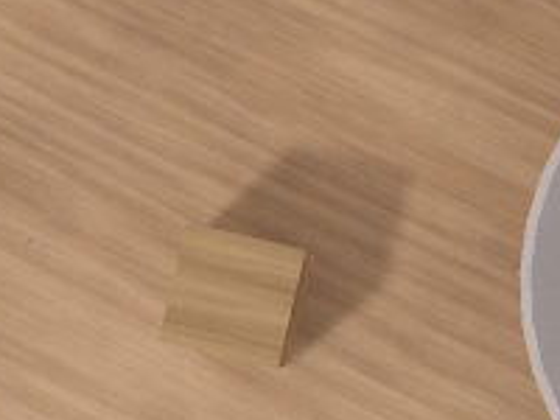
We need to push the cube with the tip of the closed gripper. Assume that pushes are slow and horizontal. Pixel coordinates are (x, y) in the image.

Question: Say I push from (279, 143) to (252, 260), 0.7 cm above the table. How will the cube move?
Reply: It slides along with almost no turn.
